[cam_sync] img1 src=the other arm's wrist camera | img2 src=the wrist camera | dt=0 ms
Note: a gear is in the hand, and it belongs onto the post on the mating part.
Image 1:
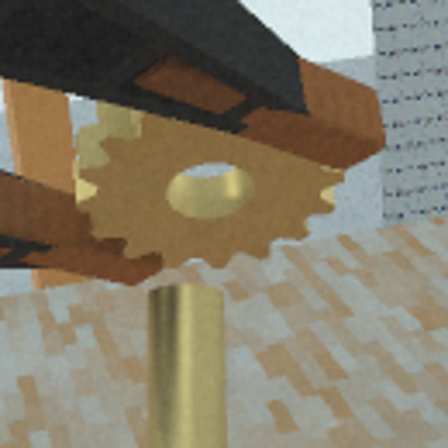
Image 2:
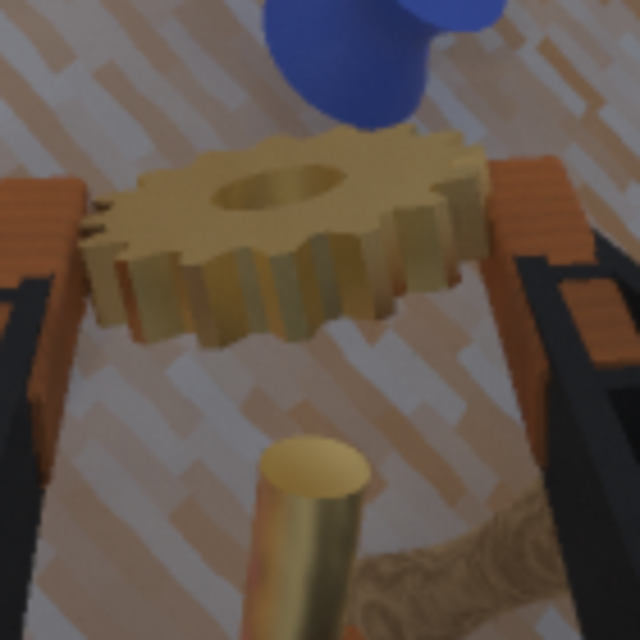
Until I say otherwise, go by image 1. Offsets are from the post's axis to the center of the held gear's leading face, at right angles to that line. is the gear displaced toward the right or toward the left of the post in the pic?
toward the right
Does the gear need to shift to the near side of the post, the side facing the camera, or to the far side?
near
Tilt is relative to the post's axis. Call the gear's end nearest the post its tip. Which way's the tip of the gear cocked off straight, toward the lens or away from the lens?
Toward
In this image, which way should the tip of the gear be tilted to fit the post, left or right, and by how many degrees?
Left, 4.0 degrees
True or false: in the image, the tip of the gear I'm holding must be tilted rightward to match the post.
False
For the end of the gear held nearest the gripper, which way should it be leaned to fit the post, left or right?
right
